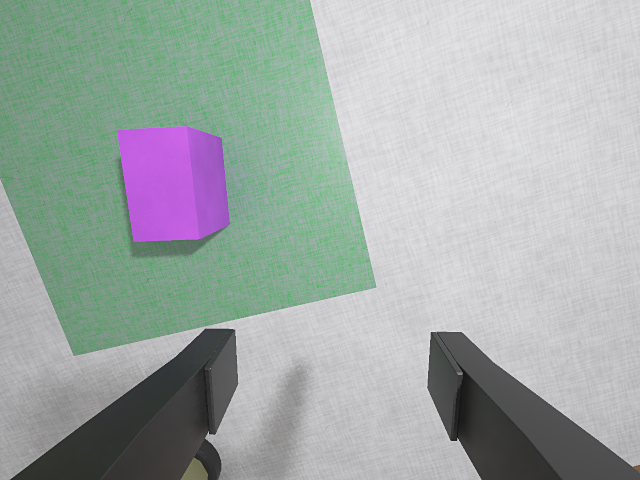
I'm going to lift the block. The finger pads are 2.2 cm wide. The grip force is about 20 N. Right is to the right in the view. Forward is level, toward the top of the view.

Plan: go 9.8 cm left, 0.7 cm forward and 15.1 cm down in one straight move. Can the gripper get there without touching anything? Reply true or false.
true
